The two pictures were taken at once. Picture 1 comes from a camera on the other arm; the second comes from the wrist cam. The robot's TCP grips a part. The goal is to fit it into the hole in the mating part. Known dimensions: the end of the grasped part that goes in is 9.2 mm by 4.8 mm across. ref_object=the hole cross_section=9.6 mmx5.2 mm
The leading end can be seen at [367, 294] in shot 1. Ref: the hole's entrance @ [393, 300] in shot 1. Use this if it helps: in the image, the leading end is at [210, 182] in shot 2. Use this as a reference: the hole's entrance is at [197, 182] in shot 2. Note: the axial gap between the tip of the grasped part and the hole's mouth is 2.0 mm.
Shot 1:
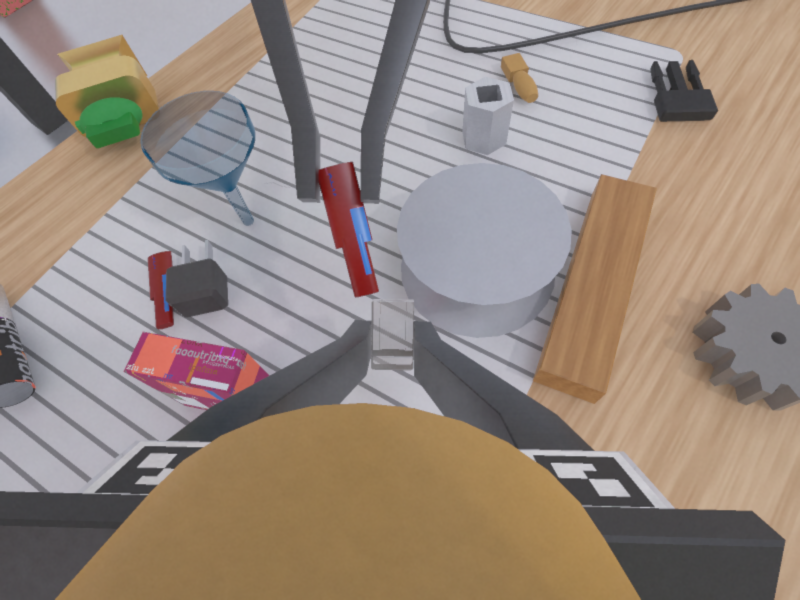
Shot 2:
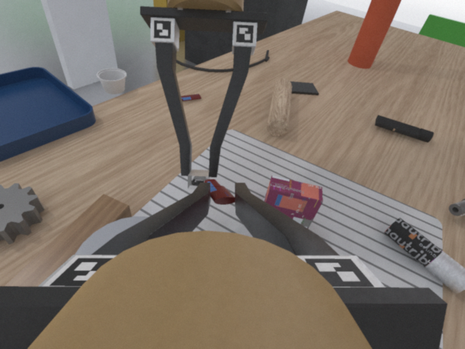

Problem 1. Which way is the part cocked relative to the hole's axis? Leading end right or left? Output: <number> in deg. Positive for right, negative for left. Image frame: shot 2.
-15
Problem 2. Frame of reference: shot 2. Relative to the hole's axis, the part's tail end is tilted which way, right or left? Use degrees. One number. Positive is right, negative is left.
15
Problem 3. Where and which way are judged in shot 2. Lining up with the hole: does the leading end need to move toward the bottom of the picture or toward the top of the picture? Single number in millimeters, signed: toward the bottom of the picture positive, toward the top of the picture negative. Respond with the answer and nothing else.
1.1
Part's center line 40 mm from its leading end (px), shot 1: [339, 184]
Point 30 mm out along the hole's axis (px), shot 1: [394, 216]
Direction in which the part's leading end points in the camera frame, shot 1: [0.24, 0.97, 0.09]
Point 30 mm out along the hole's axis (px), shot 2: [192, 194]
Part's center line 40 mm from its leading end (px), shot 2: [223, 197]
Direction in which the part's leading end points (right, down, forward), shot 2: [-0.25, -0.20, 0.95]
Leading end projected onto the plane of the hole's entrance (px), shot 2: [210, 181]
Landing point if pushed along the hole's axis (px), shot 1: [366, 300]
